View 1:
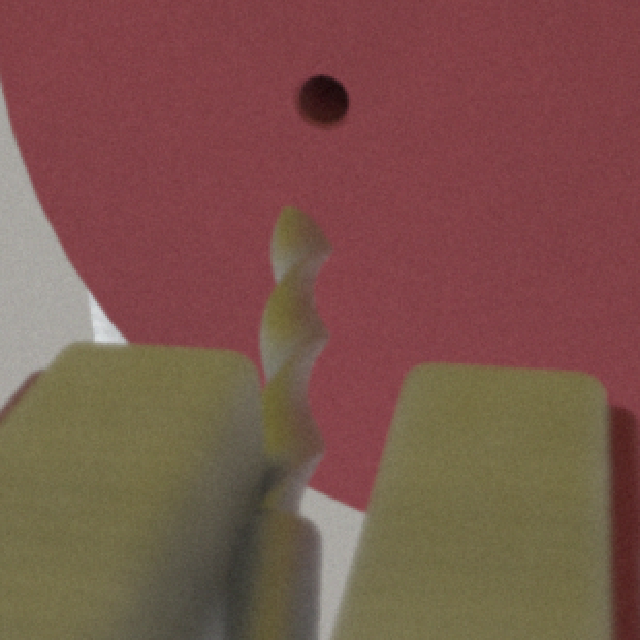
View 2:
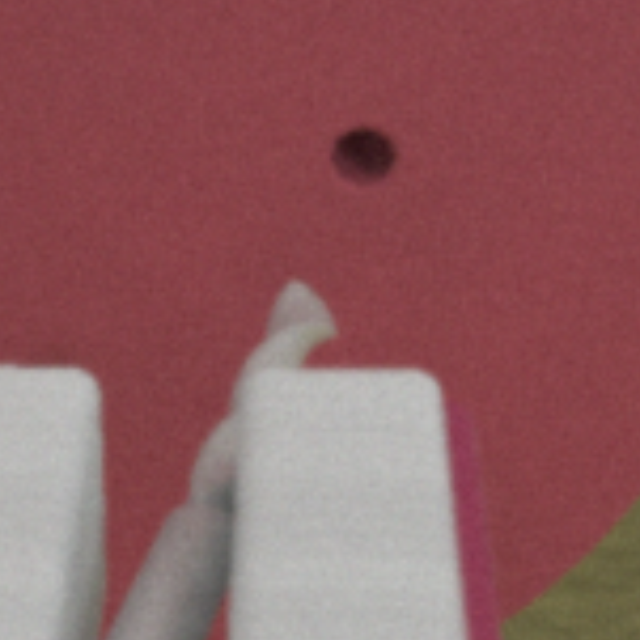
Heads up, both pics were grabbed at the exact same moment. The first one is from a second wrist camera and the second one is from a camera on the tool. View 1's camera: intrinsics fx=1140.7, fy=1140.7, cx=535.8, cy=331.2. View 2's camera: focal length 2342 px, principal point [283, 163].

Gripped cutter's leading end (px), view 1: [304, 227]
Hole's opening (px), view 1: [323, 100]
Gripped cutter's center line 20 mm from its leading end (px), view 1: [289, 406]
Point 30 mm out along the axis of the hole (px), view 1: [227, 239]
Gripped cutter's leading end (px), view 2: [309, 309]
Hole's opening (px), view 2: [362, 160]
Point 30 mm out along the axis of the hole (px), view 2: [373, 370]
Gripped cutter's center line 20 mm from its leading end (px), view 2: [244, 449]
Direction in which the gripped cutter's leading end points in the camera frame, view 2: [0.18, -0.32, 0.93]
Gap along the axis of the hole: 24.7 mm
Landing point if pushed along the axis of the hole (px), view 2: [309, 143]
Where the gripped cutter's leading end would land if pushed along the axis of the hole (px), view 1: [366, 117]
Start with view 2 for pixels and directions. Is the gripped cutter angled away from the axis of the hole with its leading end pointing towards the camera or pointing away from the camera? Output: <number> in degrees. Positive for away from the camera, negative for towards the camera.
6
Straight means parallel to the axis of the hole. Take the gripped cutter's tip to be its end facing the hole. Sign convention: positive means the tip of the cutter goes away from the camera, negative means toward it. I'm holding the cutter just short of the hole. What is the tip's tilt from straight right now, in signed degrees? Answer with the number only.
6
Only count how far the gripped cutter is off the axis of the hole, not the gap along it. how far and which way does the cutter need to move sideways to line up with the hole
3.7 mm right
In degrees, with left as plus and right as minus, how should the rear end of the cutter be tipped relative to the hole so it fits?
-10°
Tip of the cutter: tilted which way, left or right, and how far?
10° to the right
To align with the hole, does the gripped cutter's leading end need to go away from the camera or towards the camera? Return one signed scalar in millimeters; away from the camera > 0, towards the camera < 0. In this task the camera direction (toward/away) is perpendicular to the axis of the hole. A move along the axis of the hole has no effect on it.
1.4
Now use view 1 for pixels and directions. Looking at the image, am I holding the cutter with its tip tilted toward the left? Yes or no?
Yes
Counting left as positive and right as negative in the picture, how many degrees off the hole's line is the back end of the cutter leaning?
-10°
